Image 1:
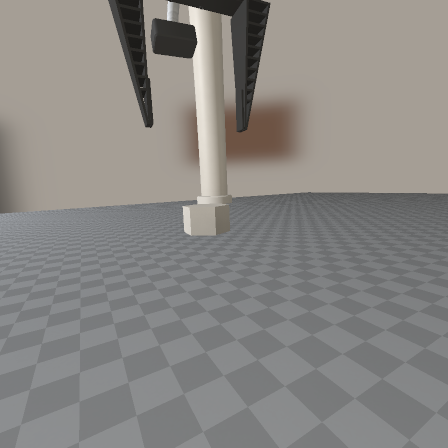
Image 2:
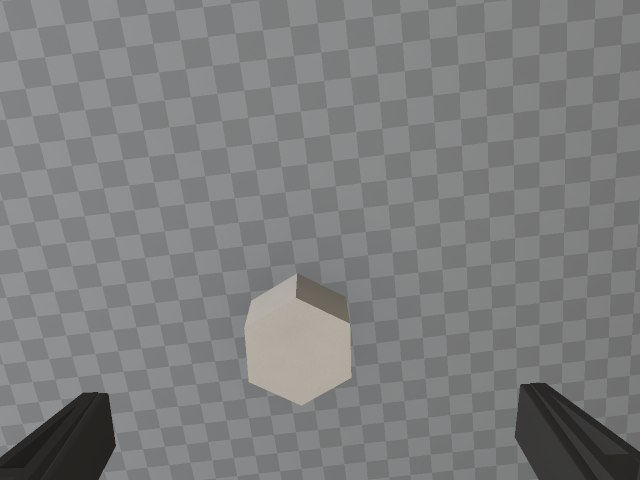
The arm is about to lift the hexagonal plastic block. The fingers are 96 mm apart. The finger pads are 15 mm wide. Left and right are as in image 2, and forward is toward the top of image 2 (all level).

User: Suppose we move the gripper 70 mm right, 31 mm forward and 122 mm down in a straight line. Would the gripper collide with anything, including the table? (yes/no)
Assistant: yes
